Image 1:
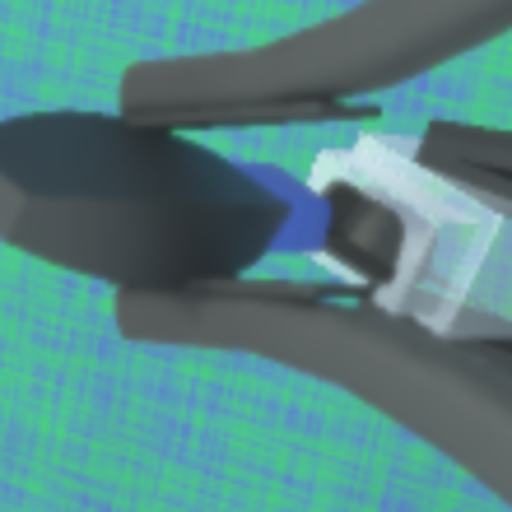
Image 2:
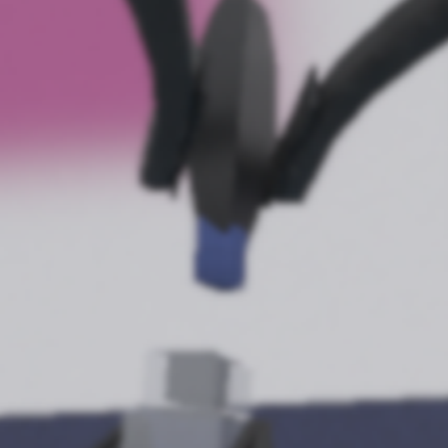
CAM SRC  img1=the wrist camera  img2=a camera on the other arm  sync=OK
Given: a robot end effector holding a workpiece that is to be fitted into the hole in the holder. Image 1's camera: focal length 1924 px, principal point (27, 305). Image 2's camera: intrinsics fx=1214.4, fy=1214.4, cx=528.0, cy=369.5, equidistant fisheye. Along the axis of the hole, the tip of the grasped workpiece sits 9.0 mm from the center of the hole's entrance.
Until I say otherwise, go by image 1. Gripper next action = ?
Swing the workpiece's rear end 2.1 degrees further from the camera, pivoting on its tip. Roll it 2.6 degrees anticlockwise, as seen from its rear end. Shift the workpiece 2 mm toward the bottom of the picture. Then push it straight in.
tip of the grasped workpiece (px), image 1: (293, 205)
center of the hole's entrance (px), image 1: (355, 229)
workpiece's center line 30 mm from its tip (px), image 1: (61, 195)
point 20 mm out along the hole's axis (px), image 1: (213, 220)
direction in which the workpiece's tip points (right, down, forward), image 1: [0.67, -0.01, 0.74]
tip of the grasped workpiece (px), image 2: (220, 287)
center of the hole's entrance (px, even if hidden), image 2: (201, 356)
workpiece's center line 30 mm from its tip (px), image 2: (239, 61)
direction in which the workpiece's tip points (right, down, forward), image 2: [-0.04, 1.00, -0.08]
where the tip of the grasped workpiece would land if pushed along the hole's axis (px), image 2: (214, 358)
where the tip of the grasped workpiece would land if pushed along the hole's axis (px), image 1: (354, 209)
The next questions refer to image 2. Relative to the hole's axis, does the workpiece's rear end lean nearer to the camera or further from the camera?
nearer
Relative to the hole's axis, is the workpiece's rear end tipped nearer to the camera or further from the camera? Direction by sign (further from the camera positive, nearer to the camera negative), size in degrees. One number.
-2.2
